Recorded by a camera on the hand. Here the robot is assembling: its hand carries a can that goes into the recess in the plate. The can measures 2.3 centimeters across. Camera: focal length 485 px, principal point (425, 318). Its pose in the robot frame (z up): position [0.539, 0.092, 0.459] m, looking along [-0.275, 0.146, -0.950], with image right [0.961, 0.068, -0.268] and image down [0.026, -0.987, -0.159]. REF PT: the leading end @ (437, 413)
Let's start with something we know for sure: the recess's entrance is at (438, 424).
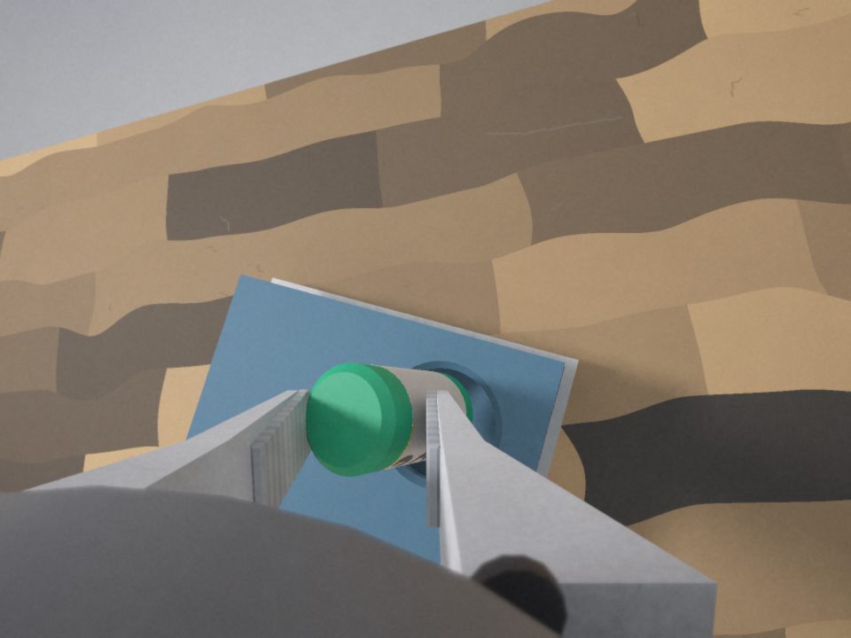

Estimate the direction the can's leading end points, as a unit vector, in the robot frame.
[0.21, 0.02, -0.98]

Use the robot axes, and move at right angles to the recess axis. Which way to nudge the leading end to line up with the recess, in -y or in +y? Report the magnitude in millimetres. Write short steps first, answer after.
Move right ≈ -0.3 mm, along [1.00, 0.07, 0.00]
Move down in the image ≈ 3.1 mm, along [0.07, -1.00, 0.00]
y: -0.3 × 0.07 + 3.1 × -1.0 = -3.1 mm
Answer: -y, 3.1 mm

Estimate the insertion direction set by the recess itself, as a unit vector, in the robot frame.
[0.00, 0.00, -1.00]

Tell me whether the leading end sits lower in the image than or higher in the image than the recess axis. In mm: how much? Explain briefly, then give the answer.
Leading end at (437, 413), recess at (438, 424)
Gap along the axis ≈ 2.1 mm
Pushed straight in, it lands at (439, 413)
Its miss has a component of 11.0 px up in the image
Scale that way ≈ 3.57 px/mm
Offset = 11.0 / 3.57 = 3.1 mm
Answer: Higher, 3.1 mm

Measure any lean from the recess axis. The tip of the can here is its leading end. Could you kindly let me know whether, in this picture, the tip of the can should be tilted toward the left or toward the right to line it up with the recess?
The tip should be tilted toward the left.

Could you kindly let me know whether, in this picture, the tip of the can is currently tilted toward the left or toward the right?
The tip is tilted toward the right.

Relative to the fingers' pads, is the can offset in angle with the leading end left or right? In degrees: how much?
Right, 28°

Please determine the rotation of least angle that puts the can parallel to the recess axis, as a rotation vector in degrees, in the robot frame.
[-1, 12, 0]

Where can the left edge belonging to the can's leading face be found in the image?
(408, 413)

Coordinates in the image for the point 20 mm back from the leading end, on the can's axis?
(401, 415)

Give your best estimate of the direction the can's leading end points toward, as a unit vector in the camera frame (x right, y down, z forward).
[0.46, 0.14, 0.87]

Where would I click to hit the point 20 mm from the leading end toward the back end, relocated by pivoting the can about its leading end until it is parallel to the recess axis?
(417, 415)
